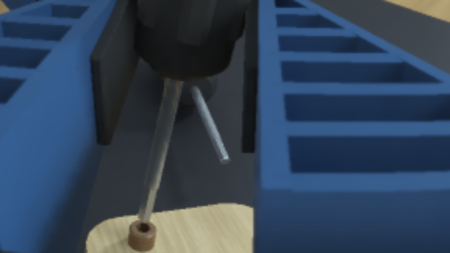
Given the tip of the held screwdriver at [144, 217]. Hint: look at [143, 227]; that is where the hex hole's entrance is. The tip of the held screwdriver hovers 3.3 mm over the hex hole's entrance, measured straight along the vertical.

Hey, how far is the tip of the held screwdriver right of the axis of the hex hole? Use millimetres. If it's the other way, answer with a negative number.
-0.1

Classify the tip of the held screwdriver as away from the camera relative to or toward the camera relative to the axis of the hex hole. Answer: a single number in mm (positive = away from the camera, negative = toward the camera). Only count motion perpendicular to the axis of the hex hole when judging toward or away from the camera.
-0.1

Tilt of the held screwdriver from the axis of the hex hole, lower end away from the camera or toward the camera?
Away
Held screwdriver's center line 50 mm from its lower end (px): [188, 22]
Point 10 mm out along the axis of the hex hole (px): [147, 194]
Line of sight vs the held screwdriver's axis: 45.4°
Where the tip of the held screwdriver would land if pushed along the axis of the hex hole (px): [142, 228]
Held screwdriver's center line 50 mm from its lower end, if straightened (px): [172, 14]
